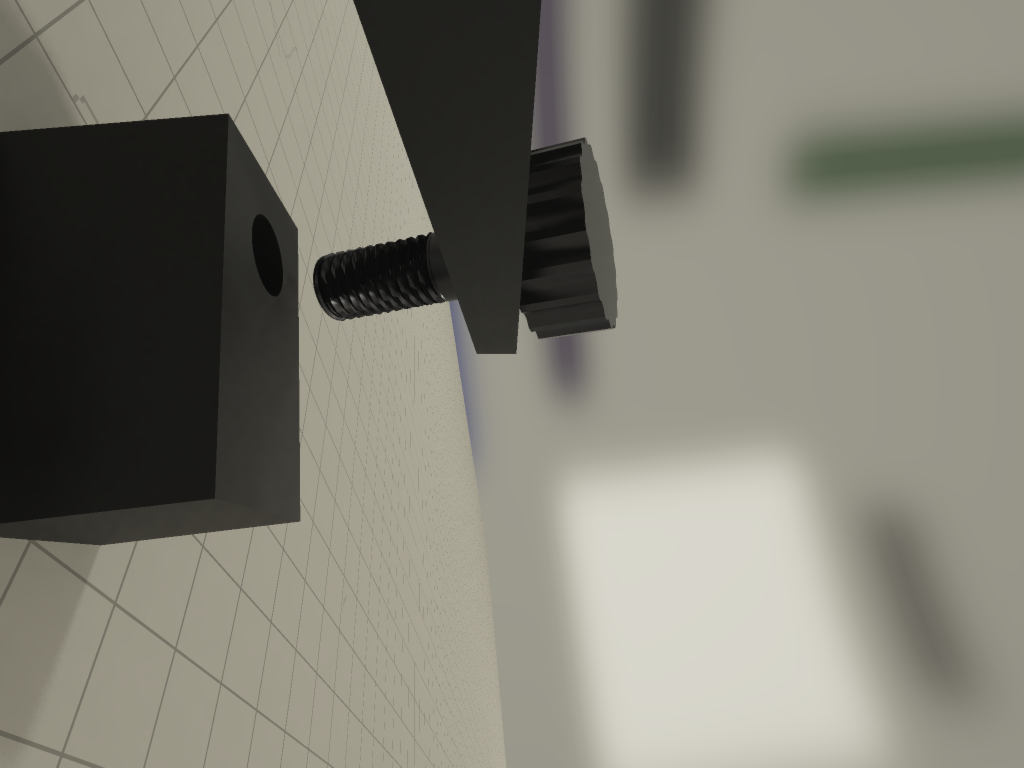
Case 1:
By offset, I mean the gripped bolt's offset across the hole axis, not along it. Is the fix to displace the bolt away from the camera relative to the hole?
No

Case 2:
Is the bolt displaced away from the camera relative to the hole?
Yes

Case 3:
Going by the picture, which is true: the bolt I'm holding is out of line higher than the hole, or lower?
lower

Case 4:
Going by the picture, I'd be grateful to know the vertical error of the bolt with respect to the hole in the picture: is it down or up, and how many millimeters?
Down, 5.1 mm

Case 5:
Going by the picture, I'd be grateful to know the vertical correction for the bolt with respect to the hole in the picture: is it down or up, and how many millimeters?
Up, 5.1 mm

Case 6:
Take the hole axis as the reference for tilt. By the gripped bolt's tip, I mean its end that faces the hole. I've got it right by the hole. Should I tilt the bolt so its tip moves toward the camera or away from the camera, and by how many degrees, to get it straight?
Tip toward the camera, 20°

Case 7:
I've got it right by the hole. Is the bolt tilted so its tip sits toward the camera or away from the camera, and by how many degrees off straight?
Tip away from the camera, 20°

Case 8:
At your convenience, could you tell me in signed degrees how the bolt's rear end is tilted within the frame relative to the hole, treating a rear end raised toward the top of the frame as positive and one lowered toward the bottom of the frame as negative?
+5°

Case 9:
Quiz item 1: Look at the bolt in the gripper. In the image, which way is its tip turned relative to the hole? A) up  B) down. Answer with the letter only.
B

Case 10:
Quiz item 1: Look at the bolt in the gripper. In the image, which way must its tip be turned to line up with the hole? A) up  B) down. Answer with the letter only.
A
